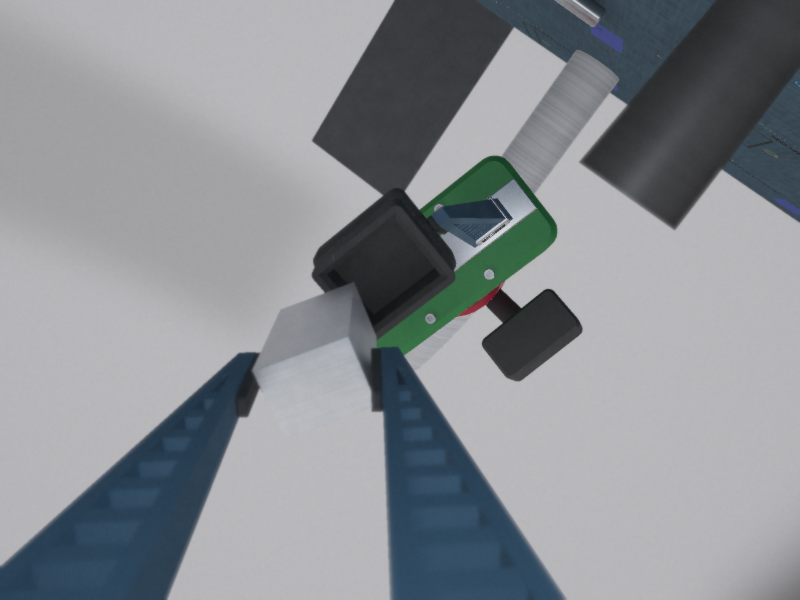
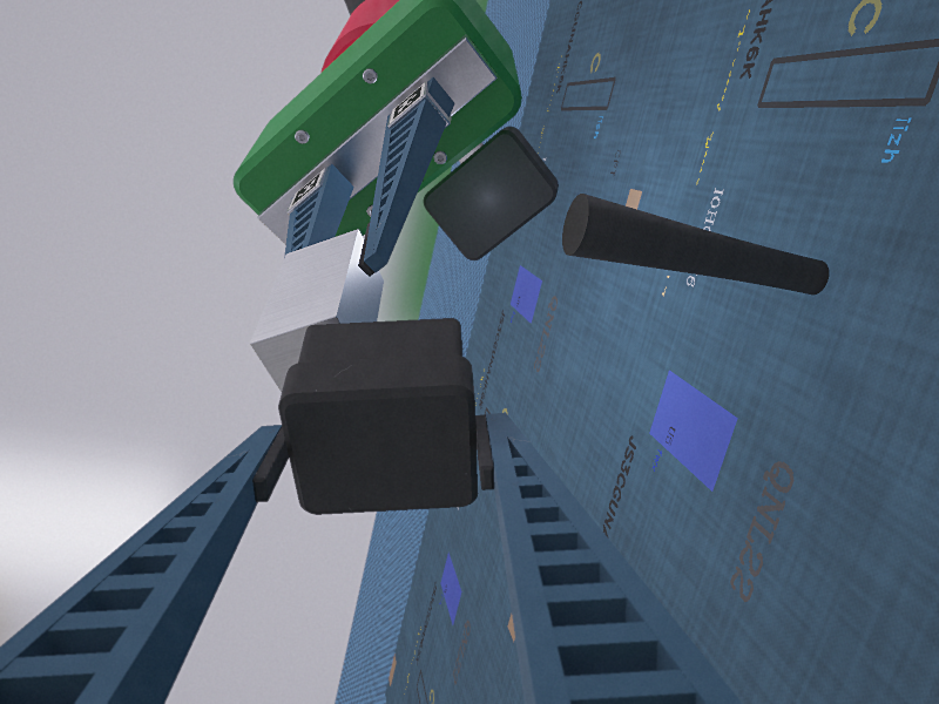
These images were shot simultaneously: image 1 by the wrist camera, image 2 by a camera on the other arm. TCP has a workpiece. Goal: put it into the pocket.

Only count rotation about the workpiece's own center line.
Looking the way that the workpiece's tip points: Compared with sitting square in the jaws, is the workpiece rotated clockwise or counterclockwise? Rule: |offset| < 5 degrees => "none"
Counterclockwise
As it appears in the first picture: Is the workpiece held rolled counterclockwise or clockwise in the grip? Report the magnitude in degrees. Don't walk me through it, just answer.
Counterclockwise, 19 degrees
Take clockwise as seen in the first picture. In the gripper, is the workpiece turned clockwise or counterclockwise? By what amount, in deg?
Counterclockwise, 19 degrees
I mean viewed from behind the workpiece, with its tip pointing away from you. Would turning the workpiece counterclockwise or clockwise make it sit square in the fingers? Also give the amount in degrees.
Clockwise, 19 degrees
